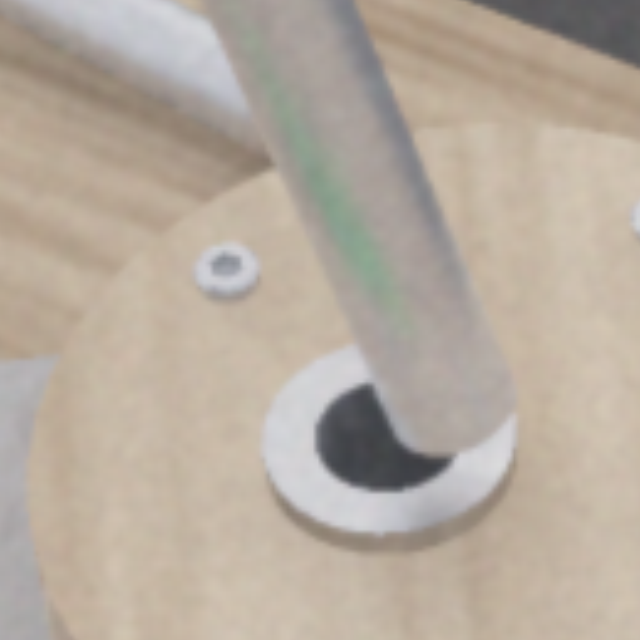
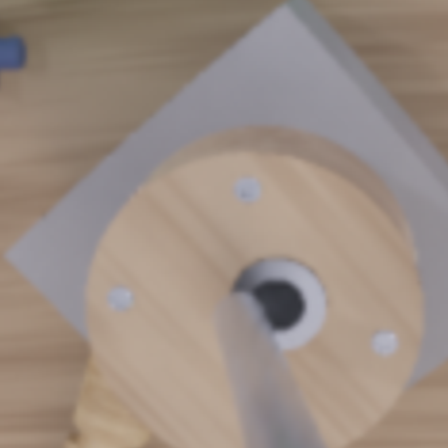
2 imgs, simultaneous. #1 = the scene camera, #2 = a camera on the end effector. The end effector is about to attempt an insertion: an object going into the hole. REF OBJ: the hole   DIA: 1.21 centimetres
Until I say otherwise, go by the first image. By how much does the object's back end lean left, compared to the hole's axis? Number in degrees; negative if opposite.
12.3
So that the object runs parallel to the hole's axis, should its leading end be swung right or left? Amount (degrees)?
Left, 12.3°
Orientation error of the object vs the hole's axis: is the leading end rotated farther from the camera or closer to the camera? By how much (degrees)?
Closer, 1.3°
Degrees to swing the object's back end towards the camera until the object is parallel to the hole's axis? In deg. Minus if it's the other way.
1.3
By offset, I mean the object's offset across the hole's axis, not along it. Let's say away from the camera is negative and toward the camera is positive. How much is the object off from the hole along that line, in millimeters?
+5 mm
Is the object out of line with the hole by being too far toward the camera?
Yes
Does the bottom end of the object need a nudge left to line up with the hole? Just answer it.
Yes
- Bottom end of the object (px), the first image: [454, 404]
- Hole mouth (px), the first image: [389, 435]
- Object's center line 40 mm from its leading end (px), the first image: [304, 61]
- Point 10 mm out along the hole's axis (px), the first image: [380, 352]
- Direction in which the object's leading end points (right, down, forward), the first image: [0.28, 0.62, 0.73]
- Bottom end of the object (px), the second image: [238, 317]
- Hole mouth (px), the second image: [277, 305]
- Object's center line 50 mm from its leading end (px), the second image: [263, 386]
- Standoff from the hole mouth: 9 mm
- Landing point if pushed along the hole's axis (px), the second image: [242, 303]
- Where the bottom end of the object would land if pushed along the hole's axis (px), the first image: [460, 474]
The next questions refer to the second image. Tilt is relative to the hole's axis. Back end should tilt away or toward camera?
away
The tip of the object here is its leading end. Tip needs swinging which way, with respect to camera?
Toward the camera.
